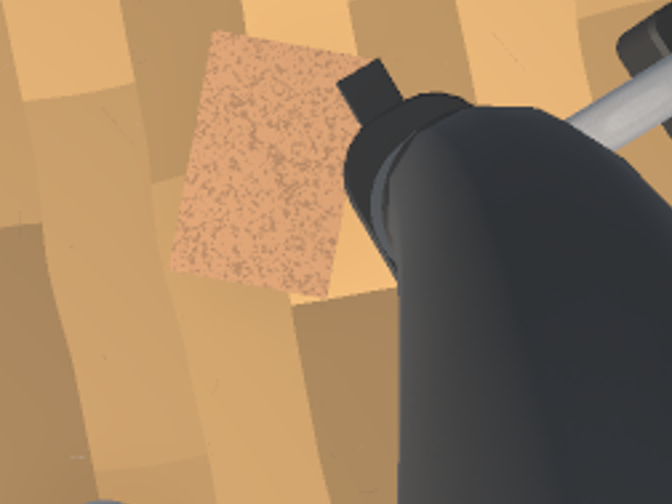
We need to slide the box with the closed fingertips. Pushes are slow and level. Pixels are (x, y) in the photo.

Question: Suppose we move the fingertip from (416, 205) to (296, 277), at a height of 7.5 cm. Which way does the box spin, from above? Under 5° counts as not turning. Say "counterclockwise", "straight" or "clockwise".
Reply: clockwise
